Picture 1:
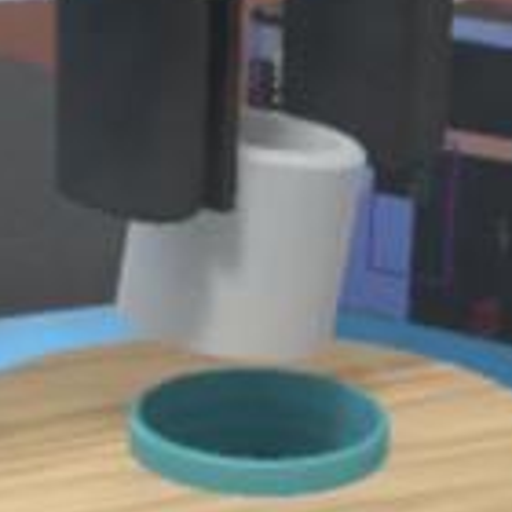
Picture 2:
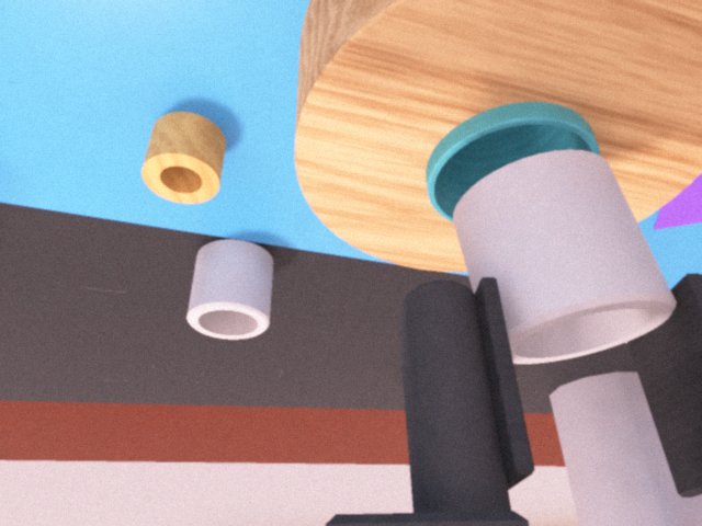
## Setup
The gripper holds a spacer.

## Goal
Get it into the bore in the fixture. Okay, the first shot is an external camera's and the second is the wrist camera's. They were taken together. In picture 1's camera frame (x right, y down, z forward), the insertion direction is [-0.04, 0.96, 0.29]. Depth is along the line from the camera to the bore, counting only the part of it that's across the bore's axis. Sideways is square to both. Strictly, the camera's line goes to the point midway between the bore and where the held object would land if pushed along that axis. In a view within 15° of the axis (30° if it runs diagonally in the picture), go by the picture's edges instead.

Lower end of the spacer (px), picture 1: [222, 322]
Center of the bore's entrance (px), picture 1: [259, 411]
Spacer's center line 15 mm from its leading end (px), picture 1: [244, 206]
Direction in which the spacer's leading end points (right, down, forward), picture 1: [-0.18, 0.95, 0.25]
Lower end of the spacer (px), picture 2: [529, 201]
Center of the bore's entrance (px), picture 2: [511, 182]
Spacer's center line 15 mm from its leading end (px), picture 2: [559, 278]
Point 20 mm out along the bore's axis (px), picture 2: [533, 270]
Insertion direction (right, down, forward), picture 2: [-0.02, -0.84, 0.54]
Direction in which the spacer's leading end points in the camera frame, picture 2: [-0.14, -0.87, 0.47]
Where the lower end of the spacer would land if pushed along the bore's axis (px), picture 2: [518, 158]
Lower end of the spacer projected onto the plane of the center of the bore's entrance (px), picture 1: [220, 397]
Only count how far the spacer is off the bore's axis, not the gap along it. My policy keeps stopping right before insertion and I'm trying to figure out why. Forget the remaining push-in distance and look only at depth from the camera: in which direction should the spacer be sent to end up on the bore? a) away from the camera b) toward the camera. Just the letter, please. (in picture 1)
b
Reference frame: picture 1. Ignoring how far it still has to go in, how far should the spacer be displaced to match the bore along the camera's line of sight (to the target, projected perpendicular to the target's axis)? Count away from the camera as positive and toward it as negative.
-4 mm
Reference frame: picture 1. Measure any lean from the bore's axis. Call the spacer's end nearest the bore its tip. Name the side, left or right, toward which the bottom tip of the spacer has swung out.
left
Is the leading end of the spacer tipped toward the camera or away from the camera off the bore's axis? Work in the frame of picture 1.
Toward
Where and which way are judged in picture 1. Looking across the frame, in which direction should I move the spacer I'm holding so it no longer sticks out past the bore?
To the right.
